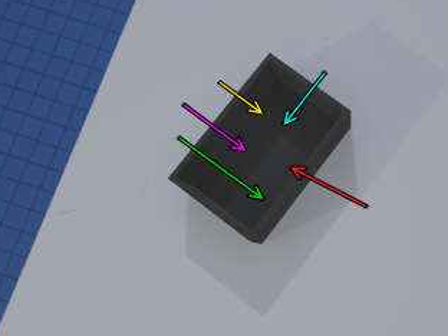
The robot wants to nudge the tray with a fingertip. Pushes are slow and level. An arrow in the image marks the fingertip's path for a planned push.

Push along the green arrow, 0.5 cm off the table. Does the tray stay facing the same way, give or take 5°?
No
